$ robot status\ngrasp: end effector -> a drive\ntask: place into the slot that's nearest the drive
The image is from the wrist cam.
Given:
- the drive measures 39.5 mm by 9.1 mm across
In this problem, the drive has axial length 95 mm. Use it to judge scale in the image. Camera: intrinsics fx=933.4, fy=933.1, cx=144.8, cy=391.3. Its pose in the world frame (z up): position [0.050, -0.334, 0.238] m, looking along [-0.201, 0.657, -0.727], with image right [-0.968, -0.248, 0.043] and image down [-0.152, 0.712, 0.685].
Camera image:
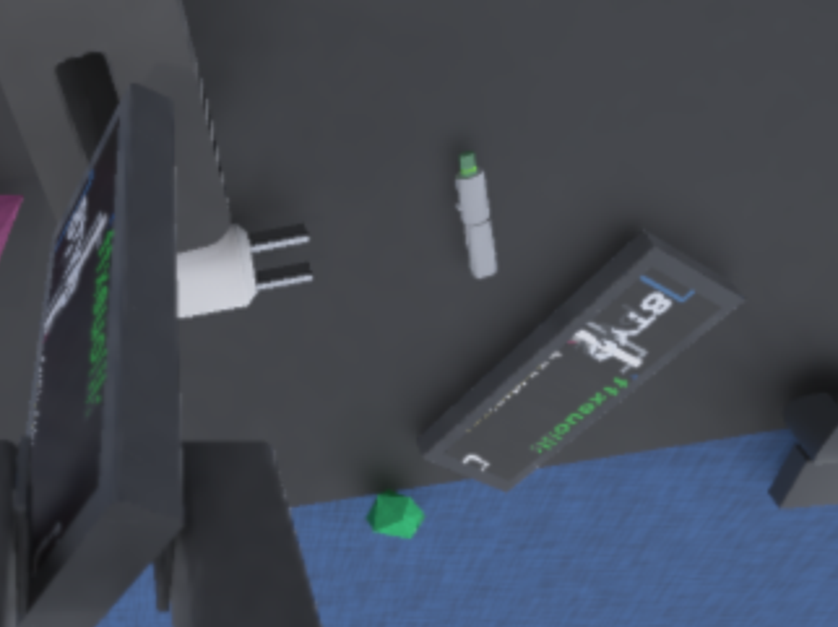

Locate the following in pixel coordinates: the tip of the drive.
[109, 174]
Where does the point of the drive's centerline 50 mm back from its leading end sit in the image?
[97, 350]
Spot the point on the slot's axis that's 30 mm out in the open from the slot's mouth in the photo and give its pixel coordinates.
[111, 235]
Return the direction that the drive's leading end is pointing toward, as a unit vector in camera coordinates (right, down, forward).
[0.01, -0.72, 0.70]
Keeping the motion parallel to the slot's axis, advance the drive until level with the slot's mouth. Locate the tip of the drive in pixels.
[108, 153]
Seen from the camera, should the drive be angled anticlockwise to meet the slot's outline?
Yes
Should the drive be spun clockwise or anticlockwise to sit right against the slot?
anticlockwise
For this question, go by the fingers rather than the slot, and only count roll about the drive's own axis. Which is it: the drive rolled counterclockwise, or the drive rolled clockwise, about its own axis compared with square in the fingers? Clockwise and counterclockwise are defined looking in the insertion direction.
Clockwise
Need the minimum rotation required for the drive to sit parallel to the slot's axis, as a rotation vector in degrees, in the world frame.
[3, -2, 0]
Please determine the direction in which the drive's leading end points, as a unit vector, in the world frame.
[-0.04, -0.06, -1.00]
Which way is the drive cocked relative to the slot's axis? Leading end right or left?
Right
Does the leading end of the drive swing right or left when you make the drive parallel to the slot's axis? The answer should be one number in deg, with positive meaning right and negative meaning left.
-3
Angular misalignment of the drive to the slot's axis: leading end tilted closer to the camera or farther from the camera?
Closer
